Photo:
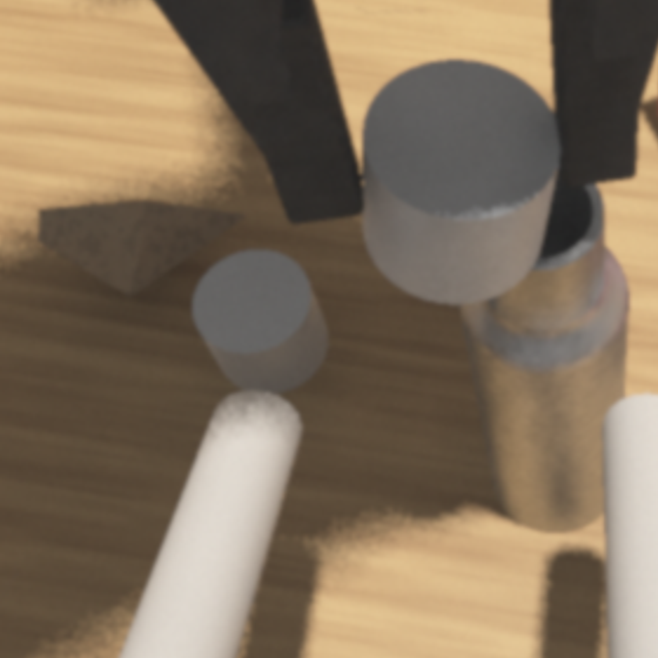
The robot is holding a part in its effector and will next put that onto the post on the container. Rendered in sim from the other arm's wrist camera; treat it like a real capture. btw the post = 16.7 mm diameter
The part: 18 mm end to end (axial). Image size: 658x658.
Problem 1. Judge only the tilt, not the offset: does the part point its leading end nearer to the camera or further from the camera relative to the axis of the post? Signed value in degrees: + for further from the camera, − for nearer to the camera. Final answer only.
0
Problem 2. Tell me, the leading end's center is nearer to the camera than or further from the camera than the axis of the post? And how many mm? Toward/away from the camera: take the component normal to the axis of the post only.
Nearer, 3.2 mm
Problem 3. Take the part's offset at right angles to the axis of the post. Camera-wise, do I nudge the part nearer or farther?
farther
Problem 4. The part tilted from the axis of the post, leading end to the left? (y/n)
Yes
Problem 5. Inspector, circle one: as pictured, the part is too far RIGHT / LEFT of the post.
Left
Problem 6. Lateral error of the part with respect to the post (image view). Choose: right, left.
Left
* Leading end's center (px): (453, 227)
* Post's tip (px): (538, 211)
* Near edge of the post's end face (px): (546, 268)
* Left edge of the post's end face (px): (471, 218)
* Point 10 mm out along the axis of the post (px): (535, 165)
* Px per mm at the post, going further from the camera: 6.8
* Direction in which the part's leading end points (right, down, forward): [-0.14, 0.48, 0.87]
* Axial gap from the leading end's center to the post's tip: 3.7 mm
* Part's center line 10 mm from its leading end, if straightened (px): (445, 181)
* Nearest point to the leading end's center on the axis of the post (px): (537, 194)
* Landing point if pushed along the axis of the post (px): (456, 243)
